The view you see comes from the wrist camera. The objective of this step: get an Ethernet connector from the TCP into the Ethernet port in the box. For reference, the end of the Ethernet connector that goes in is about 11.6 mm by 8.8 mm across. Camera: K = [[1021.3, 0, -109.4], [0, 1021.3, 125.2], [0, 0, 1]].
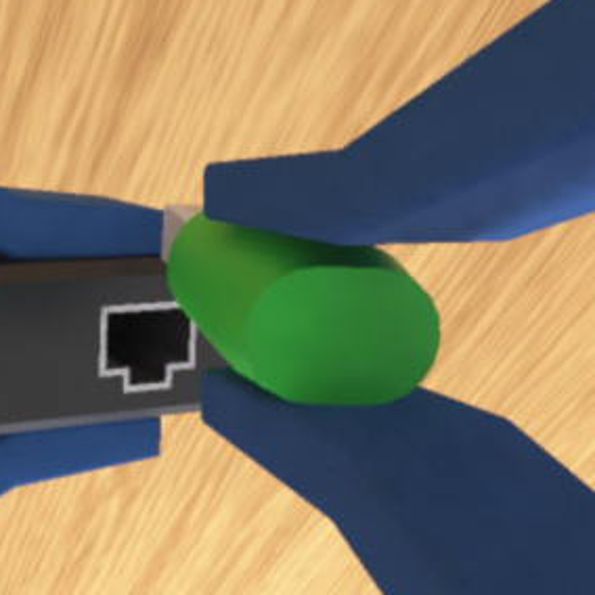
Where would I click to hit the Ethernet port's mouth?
x=148, y=337
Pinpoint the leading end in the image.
x=210, y=231
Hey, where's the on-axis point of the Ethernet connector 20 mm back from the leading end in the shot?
x=270, y=279
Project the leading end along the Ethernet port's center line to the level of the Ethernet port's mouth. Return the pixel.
x=199, y=228
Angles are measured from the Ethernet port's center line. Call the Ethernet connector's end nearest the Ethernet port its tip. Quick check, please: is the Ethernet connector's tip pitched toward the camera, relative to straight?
No
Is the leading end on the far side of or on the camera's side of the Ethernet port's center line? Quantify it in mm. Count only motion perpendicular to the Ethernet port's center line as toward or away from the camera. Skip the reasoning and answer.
2.4 mm to the far side
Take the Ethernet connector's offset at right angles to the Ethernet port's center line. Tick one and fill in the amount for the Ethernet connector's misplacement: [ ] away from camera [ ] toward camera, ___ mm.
Away from camera, 2.4 mm
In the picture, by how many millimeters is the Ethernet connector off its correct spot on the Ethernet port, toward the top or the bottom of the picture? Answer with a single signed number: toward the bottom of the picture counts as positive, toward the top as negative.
-14.4 mm
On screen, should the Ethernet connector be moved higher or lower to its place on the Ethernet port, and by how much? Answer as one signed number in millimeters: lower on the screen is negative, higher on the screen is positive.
-14.4 mm
